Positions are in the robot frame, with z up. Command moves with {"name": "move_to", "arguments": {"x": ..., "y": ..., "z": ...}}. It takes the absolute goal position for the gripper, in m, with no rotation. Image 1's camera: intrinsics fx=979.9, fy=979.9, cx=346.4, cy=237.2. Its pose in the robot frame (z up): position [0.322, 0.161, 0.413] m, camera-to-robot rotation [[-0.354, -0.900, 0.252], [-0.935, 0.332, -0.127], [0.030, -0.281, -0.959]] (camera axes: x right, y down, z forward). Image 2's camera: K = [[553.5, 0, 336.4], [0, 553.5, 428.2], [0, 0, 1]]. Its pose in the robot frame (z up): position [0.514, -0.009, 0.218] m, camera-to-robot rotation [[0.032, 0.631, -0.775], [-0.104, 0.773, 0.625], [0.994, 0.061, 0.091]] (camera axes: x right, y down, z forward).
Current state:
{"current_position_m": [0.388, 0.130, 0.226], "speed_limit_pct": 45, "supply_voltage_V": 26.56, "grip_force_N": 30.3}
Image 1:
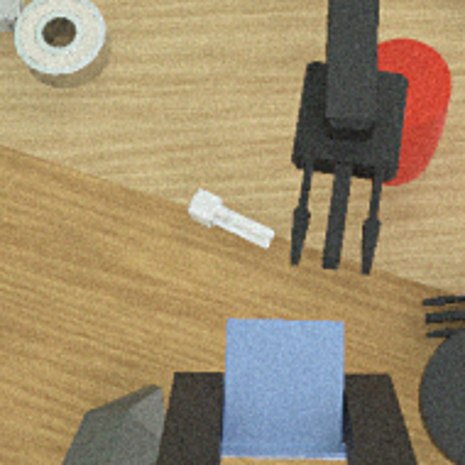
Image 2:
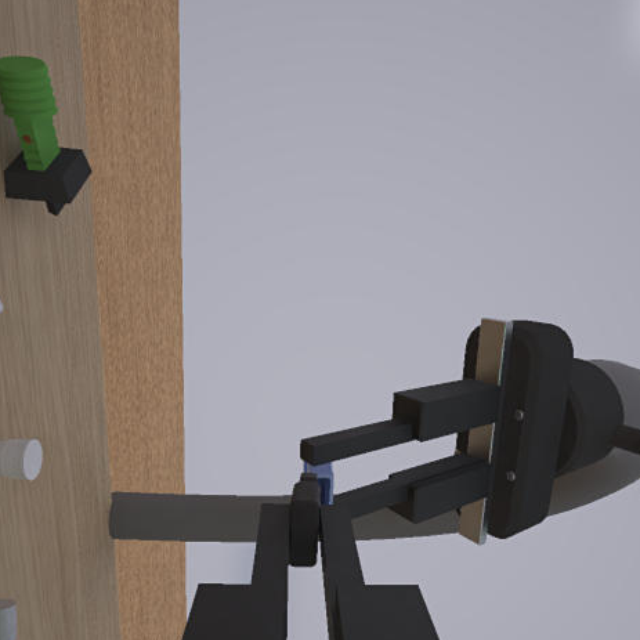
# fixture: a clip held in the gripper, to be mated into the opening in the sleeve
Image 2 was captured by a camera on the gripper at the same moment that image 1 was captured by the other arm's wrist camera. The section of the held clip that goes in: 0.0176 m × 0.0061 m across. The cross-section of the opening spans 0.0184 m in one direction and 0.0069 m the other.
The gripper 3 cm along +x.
{"name": "move_to", "arguments": {"x": 0.418, "y": 0.130, "z": 0.226}}
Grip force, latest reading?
30.3 N
